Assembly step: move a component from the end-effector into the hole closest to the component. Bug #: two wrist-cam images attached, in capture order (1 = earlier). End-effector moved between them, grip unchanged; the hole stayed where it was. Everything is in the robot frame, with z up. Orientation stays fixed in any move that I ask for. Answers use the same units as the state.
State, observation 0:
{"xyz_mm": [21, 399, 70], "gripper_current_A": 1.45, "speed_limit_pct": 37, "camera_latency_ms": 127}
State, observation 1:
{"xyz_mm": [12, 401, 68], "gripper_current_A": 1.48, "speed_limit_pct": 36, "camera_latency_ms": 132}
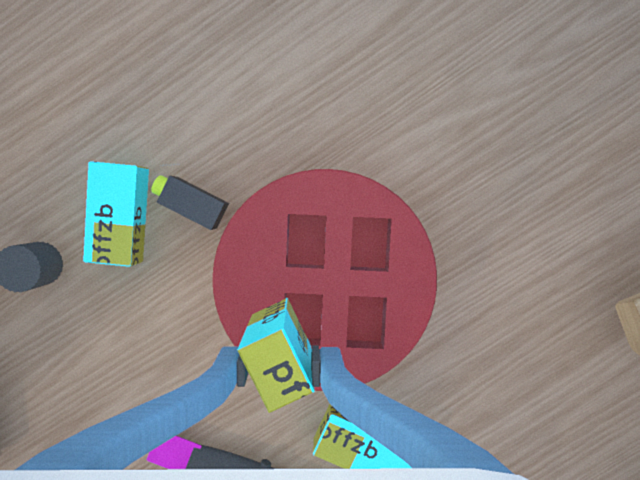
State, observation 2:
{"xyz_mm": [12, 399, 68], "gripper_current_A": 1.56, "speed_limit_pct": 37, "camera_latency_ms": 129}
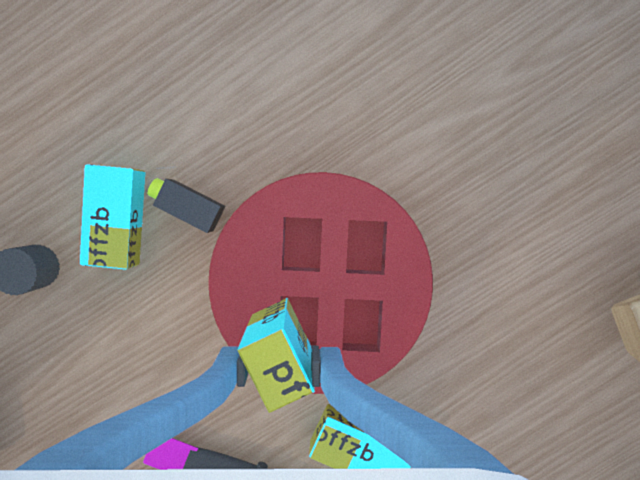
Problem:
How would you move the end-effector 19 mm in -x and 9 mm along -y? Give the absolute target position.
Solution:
[-7, 390, 68]
